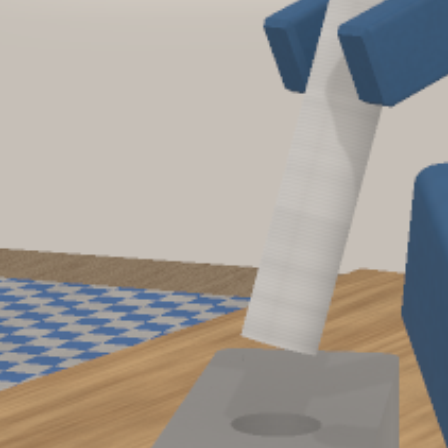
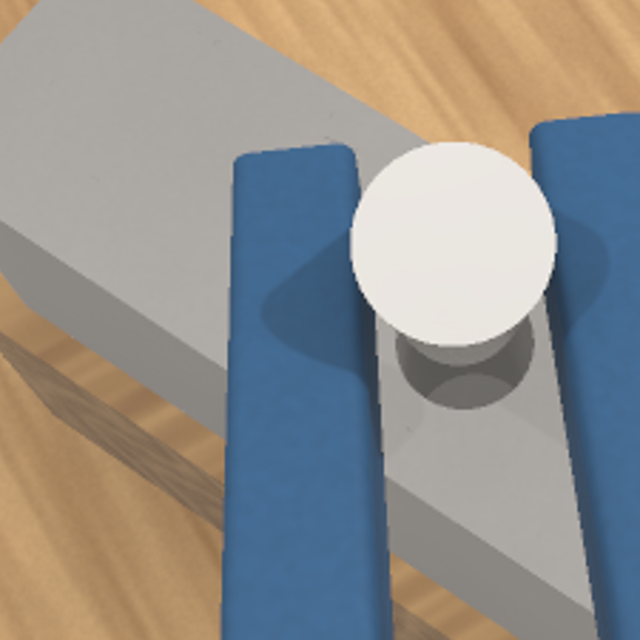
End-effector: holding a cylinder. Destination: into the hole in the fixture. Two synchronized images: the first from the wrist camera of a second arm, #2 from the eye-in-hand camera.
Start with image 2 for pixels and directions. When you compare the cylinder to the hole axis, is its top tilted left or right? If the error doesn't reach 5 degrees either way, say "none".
none

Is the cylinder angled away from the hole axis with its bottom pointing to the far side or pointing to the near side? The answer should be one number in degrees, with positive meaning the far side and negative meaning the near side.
18
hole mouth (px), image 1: (276, 424)
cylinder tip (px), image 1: (278, 345)
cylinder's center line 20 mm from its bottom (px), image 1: (320, 188)
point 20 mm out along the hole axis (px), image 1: (276, 266)
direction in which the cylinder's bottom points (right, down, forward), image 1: [-0.25, 0.97, 0.03]
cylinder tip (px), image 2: (459, 302)
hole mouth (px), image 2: (465, 342)
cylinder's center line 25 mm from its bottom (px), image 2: (457, 280)
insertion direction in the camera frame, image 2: [0.00, 0.44, 0.90]
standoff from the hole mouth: 10.1 mm
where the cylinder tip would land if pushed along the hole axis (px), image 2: (463, 346)
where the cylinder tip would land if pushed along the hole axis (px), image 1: (278, 424)
